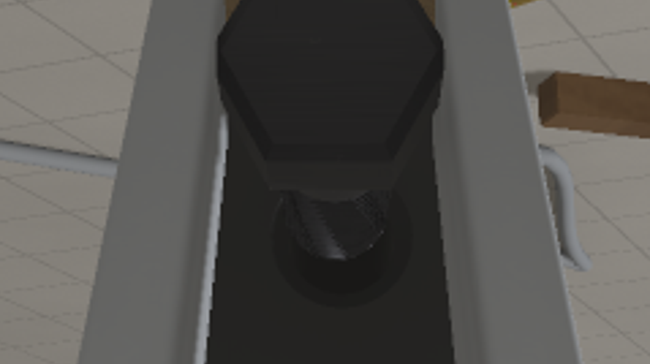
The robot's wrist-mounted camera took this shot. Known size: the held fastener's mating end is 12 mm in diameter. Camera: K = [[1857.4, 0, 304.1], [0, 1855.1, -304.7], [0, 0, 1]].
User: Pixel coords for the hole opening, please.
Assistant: (341, 235)
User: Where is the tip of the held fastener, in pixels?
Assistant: (336, 208)
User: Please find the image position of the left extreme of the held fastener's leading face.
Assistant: (285, 207)
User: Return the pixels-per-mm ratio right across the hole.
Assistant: 8.7
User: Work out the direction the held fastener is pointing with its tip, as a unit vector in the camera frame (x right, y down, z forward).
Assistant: [0.03, 0.49, 0.87]
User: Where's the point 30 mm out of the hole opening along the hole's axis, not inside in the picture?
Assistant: (343, 151)
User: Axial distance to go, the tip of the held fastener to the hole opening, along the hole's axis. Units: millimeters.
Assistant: 5.0 mm
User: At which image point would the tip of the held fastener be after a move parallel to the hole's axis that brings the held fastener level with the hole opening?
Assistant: (336, 221)
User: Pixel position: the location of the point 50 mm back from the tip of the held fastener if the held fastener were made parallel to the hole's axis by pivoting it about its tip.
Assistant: (338, 45)
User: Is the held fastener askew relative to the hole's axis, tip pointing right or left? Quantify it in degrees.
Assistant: Right, 0.9°
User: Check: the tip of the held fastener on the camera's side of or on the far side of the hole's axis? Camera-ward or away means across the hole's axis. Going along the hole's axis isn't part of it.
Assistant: Far side
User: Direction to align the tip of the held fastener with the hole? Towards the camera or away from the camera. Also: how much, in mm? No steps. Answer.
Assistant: Towards, 1.6 mm
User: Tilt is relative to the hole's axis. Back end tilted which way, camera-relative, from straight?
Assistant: Toward the camera.
